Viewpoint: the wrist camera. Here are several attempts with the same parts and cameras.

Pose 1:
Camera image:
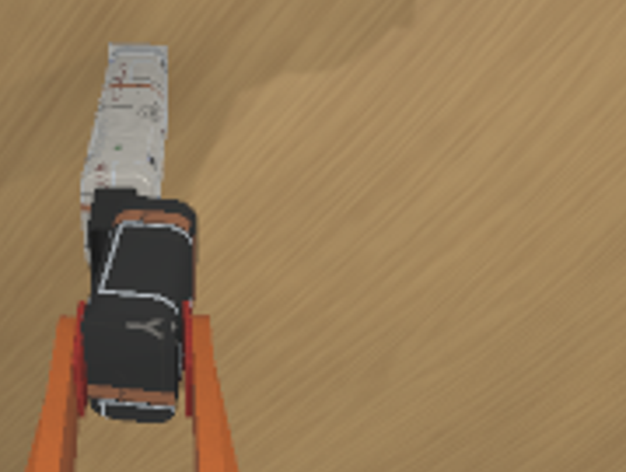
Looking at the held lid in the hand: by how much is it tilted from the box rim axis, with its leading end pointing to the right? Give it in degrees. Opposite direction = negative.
6
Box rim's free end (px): (112,265)
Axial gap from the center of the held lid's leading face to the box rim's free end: 1.0 mm

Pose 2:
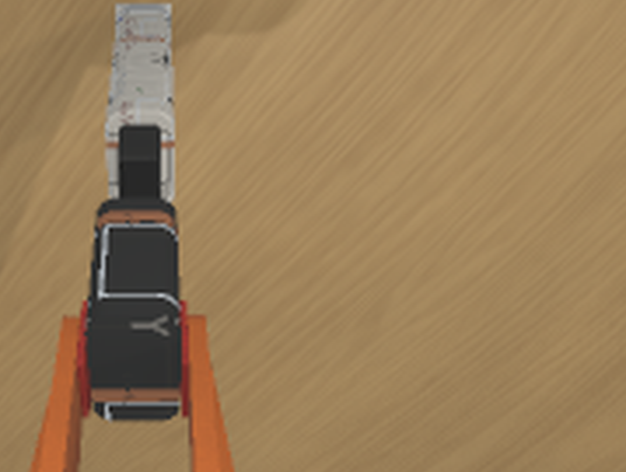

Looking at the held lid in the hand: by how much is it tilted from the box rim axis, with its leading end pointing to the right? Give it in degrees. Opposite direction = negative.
0
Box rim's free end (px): (139,195)
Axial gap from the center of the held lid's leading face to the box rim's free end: 20.8 mm

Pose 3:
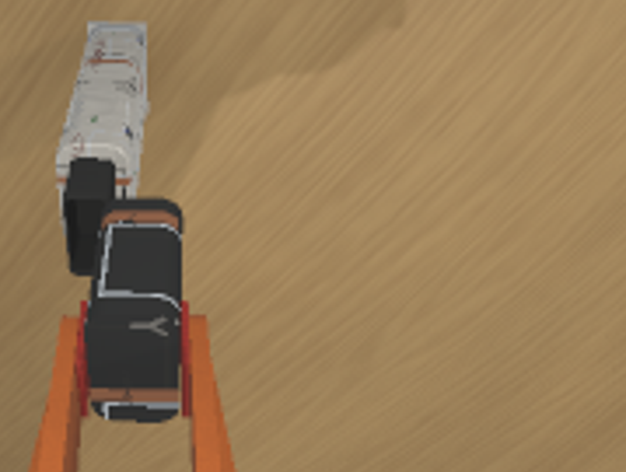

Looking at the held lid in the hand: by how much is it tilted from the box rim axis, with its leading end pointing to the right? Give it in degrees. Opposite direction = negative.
0
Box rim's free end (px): (88,236)
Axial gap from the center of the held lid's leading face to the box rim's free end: 3.3 mm

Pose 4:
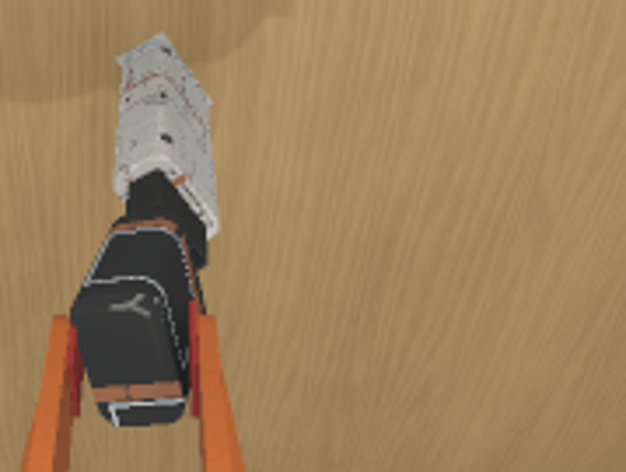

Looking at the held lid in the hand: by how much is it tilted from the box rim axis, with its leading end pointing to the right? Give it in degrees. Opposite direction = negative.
9
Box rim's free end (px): (168,242)
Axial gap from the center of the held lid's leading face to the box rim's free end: 14.9 mm

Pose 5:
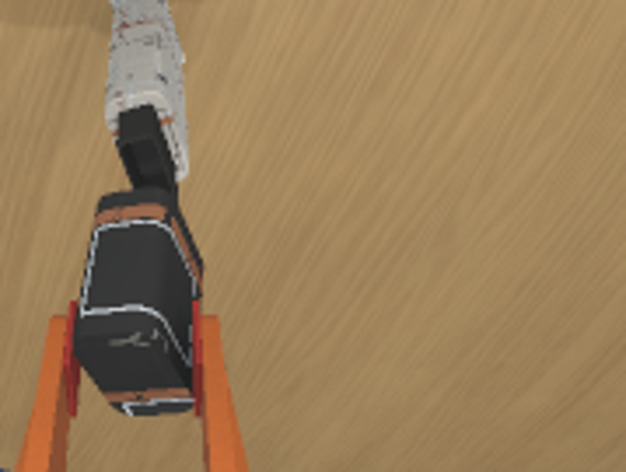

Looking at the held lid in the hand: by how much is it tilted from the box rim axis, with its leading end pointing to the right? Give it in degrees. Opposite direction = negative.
6
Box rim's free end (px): (147,174)
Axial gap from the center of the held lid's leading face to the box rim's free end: 31.4 mm

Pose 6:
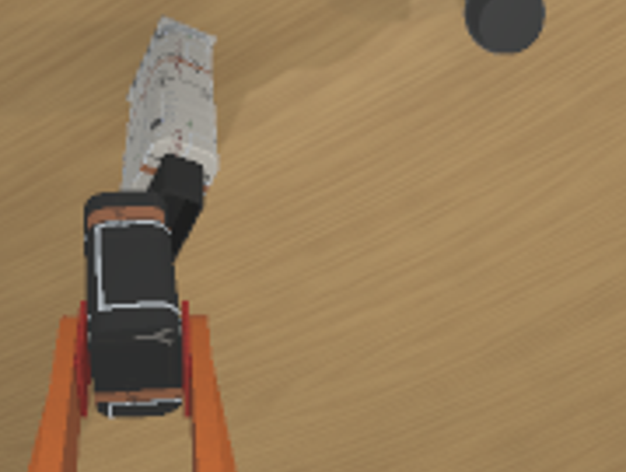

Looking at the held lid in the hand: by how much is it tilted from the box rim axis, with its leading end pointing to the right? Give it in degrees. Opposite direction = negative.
-7
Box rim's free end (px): (165,232)
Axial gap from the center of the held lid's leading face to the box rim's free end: 6.2 mm

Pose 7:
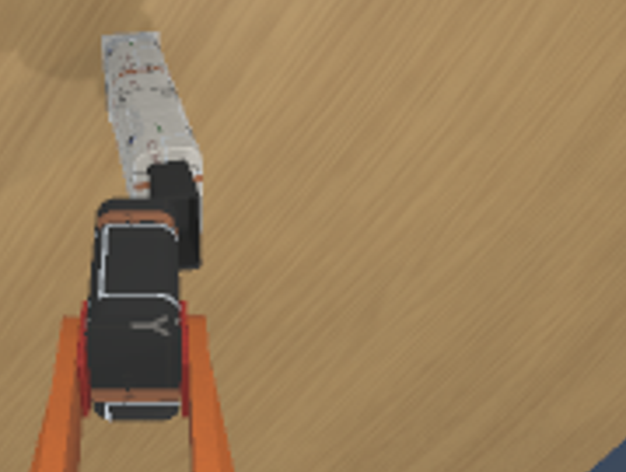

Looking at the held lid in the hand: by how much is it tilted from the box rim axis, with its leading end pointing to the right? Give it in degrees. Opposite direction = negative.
9
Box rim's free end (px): (180,234)
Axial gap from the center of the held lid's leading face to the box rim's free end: 11.3 mm

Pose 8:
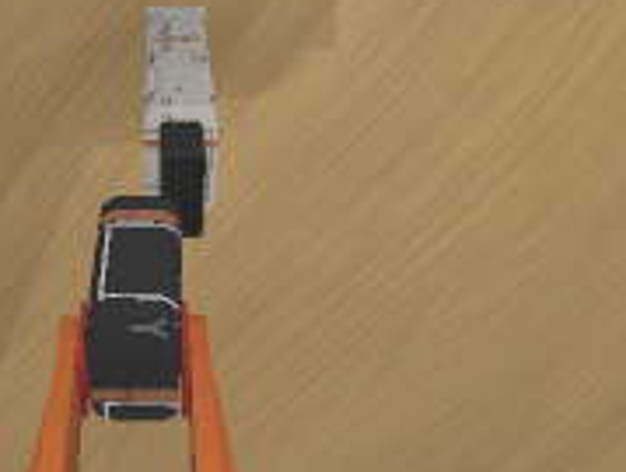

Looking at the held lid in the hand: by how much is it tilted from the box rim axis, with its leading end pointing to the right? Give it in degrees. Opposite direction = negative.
2
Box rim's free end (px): (182,195)
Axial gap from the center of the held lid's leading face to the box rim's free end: 10.8 mm
